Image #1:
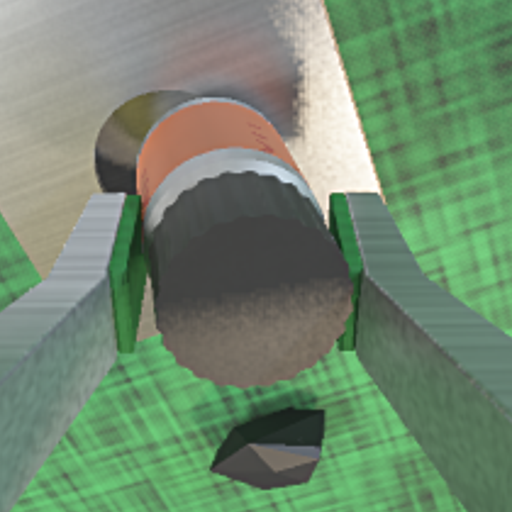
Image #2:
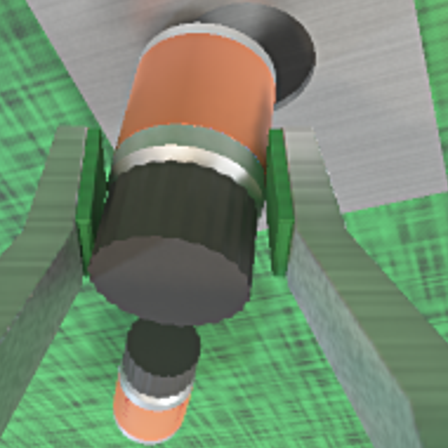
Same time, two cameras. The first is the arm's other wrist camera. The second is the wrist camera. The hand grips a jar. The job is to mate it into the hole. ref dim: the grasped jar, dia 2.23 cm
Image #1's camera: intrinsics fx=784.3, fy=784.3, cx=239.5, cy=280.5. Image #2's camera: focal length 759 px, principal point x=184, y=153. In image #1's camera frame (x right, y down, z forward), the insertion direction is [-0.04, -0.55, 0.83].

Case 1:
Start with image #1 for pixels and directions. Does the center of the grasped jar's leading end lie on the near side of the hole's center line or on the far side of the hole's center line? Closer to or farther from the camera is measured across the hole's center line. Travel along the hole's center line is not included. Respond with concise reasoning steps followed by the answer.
Image #1: leading end at x=210, y=166, hole at x=171, y=164
Image #2: leading end at x=208, y=69, hole at x=244, y=63
Let g be the gap along the axis, d the offset away from image #1's camera, and s the offset to the right in image #1
s ≈ 5.9 mm
In image #1 it looks -0.3 mm out along the axis: 0.43 g + 0.9 d - 0.05 s = -0.3
In image #2 it looks 0.6 mm out along the axis: 0.61 g - 0.78 d - 0.13 s = 0.6
Solving: g = 1.4 mm, d = -0.7 mm
Answer: Near side
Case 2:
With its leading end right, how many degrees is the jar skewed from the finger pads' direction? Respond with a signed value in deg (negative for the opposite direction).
-8
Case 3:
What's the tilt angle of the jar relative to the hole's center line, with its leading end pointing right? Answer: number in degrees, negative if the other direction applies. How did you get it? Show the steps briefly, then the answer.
Leading end at x=210, y=166
30 mm back along its center line: x=239, y=258
If it were straight, that would be at x=211, y=276
The difference has a component of 27.0 px right
At about 8.5 px/mm, that's 27.0 / 8.5 = 3.2 mm
Its tail end leans asin(3.2 / 30) = 6° that way, so its leading end points left
Answer: -6
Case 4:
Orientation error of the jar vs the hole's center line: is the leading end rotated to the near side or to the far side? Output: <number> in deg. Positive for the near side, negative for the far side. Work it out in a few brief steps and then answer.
Leading end at x=210, y=166
30 mm back along its center line: x=239, y=258
If it were straight, that would be at x=211, y=276
The difference has a component of 18.7 px to the near side
At about 7.17 px/mm, that's 18.7 / 7.17 = 2.6 mm
Its tail end leans asin(2.6 / 30) = 5° that way, so its leading end points to the far side
Answer: -5
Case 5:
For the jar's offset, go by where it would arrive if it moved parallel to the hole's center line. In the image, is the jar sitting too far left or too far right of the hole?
Right
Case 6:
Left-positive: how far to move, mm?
5.9 mm
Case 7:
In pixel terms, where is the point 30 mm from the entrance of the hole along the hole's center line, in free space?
x=162, y=273
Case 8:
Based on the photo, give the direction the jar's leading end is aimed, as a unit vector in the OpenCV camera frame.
[-0.15, -0.48, 0.86]
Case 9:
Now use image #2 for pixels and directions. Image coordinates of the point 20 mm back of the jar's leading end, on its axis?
x=191, y=160
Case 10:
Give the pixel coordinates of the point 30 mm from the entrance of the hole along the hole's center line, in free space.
x=249, y=198
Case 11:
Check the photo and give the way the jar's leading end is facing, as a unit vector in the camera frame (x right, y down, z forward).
[0.14, -0.74, 0.65]
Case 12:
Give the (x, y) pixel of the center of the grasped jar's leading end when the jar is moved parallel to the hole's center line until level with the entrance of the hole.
x=208, y=64
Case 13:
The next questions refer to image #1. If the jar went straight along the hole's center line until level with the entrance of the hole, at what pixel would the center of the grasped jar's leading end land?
x=210, y=162
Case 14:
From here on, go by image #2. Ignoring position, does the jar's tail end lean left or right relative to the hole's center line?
Left
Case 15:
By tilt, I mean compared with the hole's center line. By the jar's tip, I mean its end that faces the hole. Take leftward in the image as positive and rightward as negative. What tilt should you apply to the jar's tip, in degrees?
7°
